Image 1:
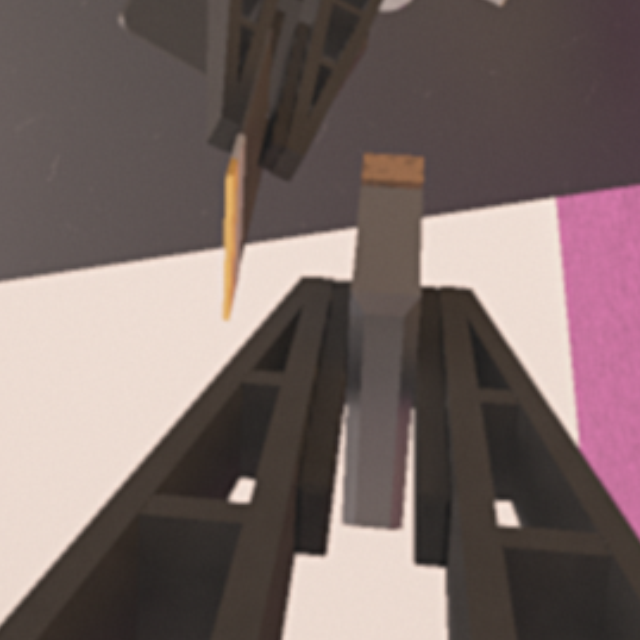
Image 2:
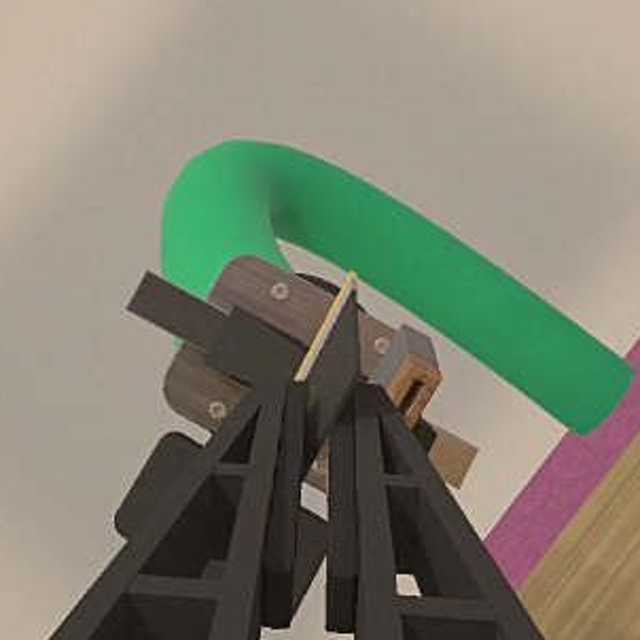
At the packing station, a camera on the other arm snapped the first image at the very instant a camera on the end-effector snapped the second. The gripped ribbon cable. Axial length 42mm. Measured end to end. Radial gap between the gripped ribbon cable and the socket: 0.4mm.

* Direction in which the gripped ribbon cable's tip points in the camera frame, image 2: [0.08, -0.17, 0.98]
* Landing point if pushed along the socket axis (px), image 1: [199, 364]
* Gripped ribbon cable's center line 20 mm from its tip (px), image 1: [248, 168]
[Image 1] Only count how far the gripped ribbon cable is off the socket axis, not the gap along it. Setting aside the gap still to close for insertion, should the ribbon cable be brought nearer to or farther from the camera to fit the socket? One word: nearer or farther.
nearer
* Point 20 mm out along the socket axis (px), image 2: [388, 496]
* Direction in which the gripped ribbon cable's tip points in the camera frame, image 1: [-0.10, 0.48, -0.87]
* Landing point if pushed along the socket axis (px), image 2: [319, 302]
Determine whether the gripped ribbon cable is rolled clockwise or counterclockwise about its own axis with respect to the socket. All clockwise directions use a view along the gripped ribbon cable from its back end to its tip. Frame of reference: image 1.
Counterclockwise
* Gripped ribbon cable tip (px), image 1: [227, 250]
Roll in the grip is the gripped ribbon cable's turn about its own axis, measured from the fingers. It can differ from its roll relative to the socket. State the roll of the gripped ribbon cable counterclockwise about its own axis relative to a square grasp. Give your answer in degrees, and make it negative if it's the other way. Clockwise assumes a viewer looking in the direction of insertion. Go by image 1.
-24
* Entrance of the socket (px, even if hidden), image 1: [387, 266]
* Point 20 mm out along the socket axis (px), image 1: [393, 166]
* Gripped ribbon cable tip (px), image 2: [316, 343]
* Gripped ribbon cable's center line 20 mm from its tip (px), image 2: [313, 392]
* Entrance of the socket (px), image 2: [383, 442]
